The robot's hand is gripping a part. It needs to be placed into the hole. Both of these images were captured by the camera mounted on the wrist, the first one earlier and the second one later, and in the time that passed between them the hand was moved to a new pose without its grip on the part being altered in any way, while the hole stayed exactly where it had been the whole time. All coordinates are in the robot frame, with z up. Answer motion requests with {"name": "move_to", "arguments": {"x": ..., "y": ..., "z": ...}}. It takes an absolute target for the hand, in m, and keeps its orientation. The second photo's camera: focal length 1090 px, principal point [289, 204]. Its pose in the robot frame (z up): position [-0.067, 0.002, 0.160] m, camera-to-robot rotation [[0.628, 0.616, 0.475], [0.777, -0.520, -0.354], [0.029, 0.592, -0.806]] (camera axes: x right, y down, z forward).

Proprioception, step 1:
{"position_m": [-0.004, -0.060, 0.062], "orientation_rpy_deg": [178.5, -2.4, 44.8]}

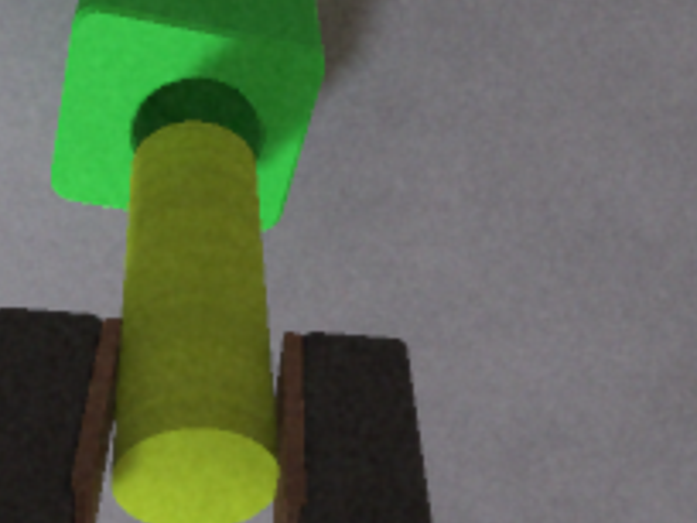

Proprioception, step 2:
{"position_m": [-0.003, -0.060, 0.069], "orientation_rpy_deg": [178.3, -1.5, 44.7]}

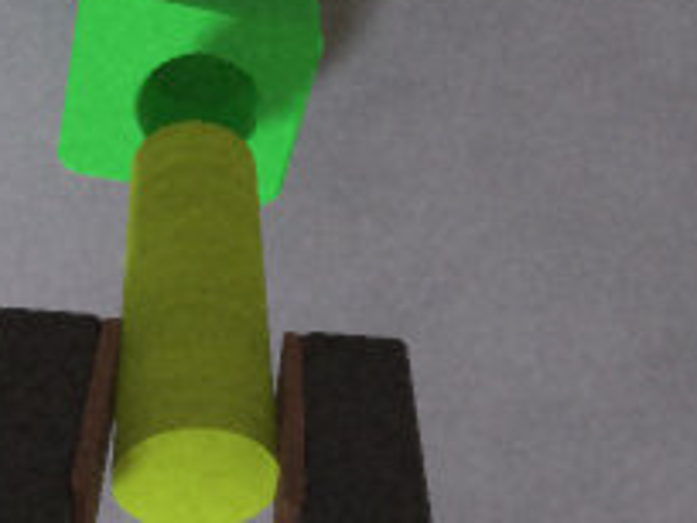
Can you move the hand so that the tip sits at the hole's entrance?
{"name": "move_to", "arguments": {"x": -0.005, "y": -0.058, "z": 0.057}}
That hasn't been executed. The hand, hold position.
{"name": "move_to", "arguments": {"x": -0.003, "y": -0.060, "z": 0.069}}
